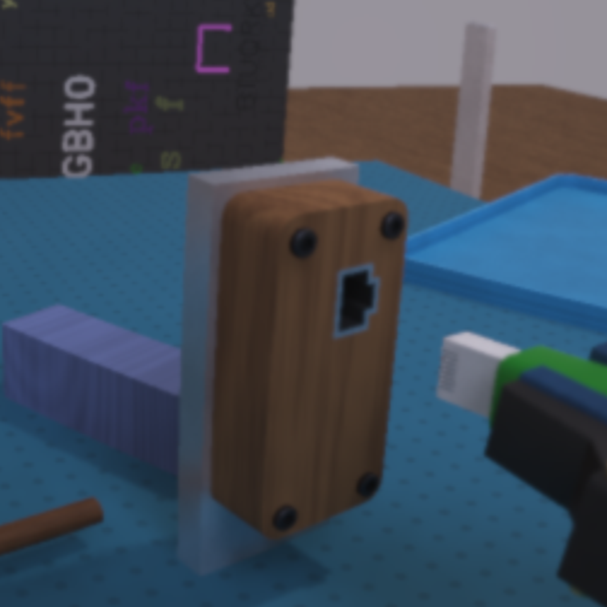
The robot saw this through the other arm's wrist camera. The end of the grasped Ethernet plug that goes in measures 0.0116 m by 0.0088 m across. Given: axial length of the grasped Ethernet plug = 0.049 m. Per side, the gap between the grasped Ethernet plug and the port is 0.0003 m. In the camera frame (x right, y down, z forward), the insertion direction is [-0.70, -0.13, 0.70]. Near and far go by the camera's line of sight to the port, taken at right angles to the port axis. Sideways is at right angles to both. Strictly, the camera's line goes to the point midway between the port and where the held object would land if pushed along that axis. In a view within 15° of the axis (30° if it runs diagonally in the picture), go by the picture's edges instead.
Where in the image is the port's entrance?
(353, 300)
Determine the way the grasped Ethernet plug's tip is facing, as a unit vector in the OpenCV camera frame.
[-0.70, -0.09, 0.71]
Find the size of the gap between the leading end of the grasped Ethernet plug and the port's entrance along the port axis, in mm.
26.4 mm
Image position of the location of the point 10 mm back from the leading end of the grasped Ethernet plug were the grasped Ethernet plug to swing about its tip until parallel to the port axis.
(493, 381)
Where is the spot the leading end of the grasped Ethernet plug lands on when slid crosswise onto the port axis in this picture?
(453, 343)
